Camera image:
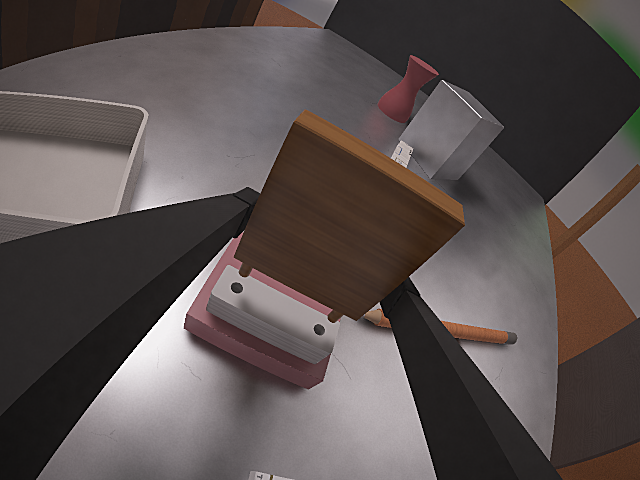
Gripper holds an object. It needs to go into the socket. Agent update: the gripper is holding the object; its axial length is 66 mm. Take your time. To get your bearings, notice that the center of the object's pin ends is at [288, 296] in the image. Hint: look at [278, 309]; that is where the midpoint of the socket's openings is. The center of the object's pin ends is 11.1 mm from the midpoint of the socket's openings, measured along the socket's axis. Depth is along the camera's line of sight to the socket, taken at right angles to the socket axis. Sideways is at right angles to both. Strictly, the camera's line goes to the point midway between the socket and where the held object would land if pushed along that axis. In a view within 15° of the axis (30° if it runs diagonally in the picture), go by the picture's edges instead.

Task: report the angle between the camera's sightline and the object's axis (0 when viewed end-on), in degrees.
35

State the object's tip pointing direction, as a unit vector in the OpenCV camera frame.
[-0.43, 0.60, 0.68]

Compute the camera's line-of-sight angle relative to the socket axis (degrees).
32

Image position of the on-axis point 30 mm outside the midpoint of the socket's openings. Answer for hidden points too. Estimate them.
[308, 270]

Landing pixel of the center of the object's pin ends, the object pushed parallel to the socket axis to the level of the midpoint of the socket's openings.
[278, 309]

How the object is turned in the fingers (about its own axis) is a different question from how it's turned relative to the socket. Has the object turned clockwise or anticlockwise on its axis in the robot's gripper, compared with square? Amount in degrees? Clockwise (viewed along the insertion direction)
0°

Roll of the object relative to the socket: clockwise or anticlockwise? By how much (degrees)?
0°

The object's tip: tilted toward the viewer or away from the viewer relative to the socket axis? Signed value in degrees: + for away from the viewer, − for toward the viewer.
0
